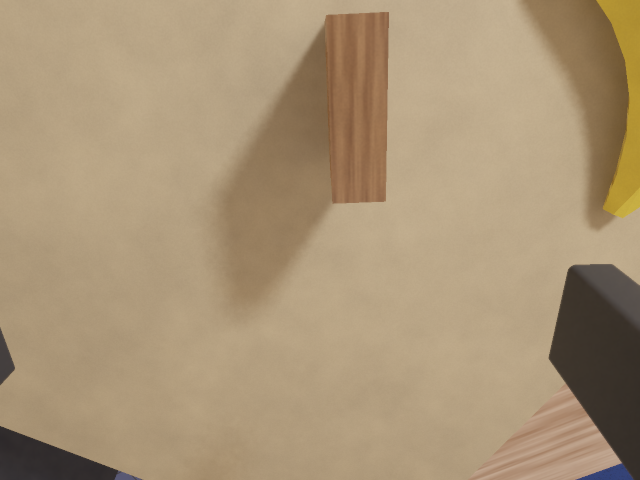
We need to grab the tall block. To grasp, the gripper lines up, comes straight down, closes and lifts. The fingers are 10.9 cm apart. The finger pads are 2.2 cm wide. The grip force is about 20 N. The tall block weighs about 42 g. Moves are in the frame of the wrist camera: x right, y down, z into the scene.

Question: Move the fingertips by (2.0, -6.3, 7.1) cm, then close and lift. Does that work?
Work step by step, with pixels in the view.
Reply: Open fingertips: (197, 107) and (507, 99)
Their height above the table: 4.7 cm
Way in: clear.
The fingers overlap it by 2.5 cm from their tips.
Width at the pads: 1.7 cm
Once gripped, the pads press on it head-on.
Weight: about 42 g
Center of mass: (351, 100), 0.0 cm horizontally from the middle of where it's gripped
The pads can hold that.
Answer: Yes.
